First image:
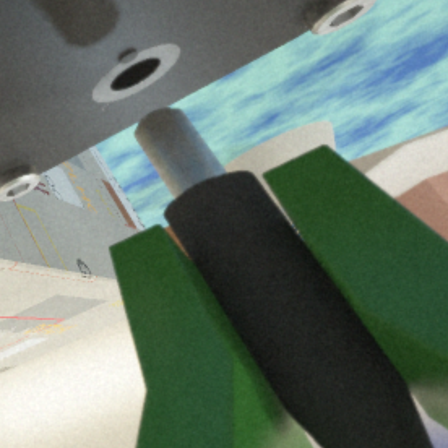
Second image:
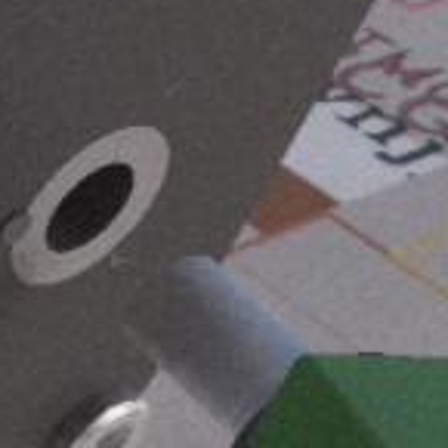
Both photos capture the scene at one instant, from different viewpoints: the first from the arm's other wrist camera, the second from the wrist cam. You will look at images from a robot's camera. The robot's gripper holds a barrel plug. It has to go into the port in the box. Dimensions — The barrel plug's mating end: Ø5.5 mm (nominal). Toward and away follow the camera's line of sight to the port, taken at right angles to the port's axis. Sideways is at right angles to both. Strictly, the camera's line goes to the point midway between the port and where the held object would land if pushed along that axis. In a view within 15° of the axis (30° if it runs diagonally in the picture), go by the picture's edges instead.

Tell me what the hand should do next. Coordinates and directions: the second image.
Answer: Swing the barrel plug's rear end 4° up in the image and 6° away from the camera, pivoting on its tip. Move the barrel plug 1.1 mm up in the image. Then push it straight in.
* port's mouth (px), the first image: (135, 74)
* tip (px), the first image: (154, 118)
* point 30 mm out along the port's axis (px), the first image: (292, 305)
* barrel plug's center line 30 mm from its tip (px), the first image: (323, 365)
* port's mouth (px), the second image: (89, 207)
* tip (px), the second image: (158, 289)
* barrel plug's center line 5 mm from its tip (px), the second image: (223, 348)
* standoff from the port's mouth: 6.3 mm
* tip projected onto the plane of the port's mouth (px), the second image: (73, 223)
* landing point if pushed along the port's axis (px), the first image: (126, 76)
